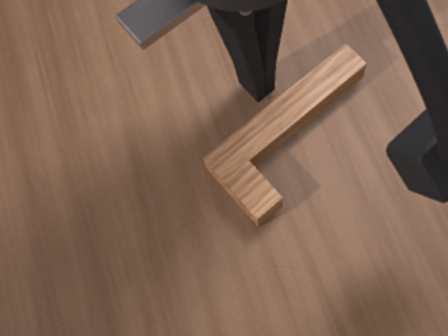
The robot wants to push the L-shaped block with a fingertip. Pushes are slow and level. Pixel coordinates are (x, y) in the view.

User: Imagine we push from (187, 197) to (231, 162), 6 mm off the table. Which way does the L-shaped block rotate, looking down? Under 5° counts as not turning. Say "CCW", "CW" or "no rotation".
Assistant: no rotation
